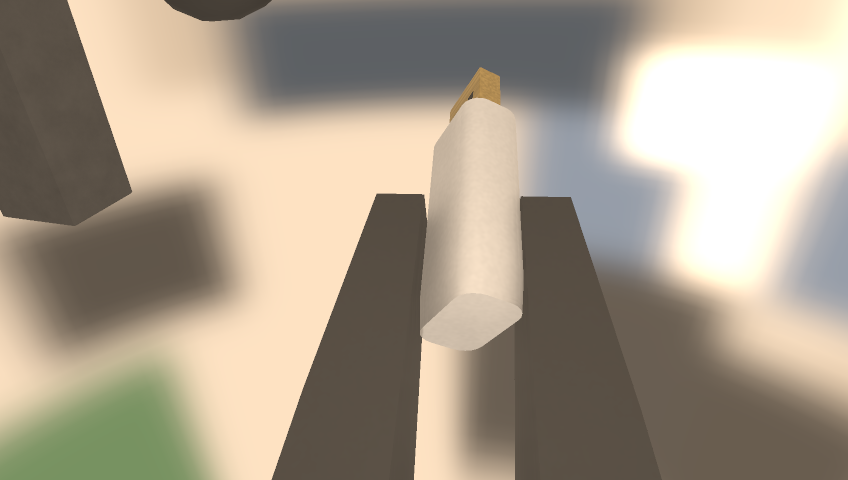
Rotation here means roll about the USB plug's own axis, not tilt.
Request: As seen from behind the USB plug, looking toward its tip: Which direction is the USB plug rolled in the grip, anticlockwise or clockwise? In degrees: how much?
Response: clockwise, 29 degrees
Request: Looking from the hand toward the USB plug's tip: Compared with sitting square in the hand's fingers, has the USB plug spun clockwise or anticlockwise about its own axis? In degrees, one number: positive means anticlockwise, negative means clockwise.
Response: -29
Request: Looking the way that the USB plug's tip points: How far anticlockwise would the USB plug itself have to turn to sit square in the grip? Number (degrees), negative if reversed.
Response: 29
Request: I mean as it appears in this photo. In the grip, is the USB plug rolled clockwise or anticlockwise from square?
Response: clockwise
